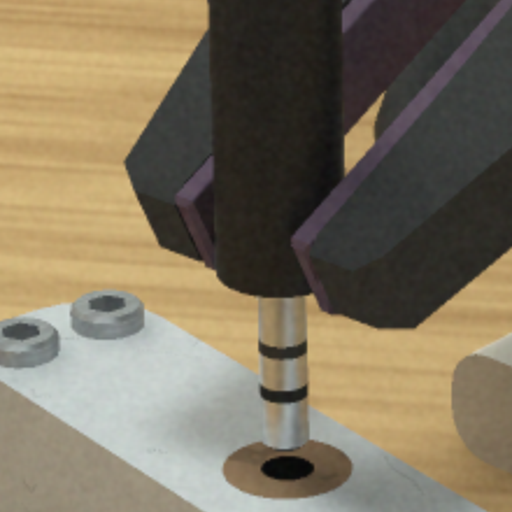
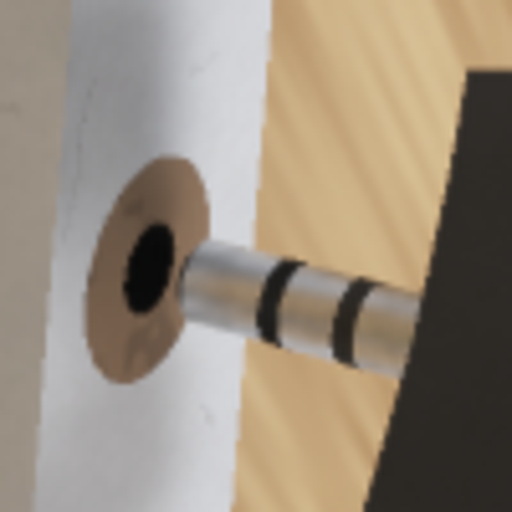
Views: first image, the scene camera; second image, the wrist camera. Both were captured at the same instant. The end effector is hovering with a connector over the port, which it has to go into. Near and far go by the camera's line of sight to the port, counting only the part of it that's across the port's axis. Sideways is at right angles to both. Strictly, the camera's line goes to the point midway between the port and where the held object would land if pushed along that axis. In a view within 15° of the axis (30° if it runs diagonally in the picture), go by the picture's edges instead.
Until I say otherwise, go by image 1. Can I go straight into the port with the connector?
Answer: Yes. It's lined up and straight, so push it straight in.
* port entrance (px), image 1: x=287, y=468
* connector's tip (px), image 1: x=285, y=444
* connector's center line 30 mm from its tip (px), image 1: x=276, y=63
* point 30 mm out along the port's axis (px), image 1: x=281, y=90
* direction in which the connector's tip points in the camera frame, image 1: [0.01, 0.91, 0.42]
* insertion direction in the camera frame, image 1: [0.00, 0.91, 0.42]
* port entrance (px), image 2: x=148, y=268
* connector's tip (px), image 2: x=192, y=277
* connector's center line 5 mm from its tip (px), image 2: x=295, y=305
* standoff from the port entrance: 2 mm
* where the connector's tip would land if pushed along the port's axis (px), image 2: x=151, y=267
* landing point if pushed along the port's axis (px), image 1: x=285, y=469
